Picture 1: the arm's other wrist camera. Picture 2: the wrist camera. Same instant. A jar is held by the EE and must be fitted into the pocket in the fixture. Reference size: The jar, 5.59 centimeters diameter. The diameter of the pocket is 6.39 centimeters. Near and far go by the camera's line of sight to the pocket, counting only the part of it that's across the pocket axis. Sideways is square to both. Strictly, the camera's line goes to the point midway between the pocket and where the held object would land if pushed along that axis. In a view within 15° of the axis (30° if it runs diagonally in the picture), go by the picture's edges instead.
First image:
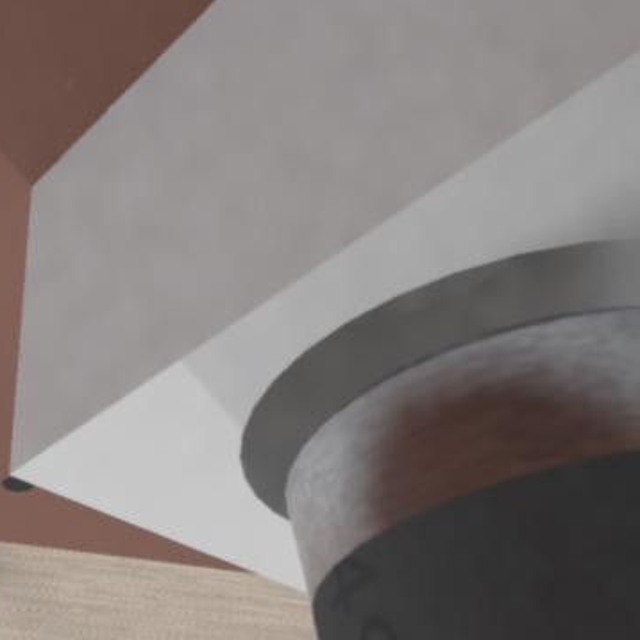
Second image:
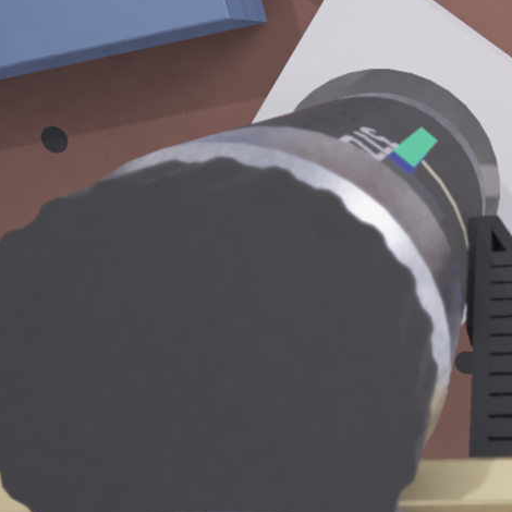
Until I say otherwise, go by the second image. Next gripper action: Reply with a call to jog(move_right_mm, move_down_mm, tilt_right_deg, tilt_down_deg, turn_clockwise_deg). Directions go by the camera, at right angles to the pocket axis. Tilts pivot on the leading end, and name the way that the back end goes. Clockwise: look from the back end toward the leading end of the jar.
jog(-0.2, -1.8, -1, 0, 0)

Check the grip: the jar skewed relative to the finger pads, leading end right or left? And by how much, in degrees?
Left, 1 deg

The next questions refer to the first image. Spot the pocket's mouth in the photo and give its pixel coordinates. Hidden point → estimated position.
(507, 432)

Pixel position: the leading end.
(531, 456)

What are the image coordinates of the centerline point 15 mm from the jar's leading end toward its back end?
(610, 600)

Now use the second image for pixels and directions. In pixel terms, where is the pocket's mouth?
(385, 186)

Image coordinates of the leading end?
(383, 196)

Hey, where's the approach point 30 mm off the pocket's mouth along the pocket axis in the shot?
(357, 214)

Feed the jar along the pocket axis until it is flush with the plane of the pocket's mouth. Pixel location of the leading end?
(386, 193)

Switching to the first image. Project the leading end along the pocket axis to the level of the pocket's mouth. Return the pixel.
(512, 423)

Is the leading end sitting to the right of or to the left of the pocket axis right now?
Right
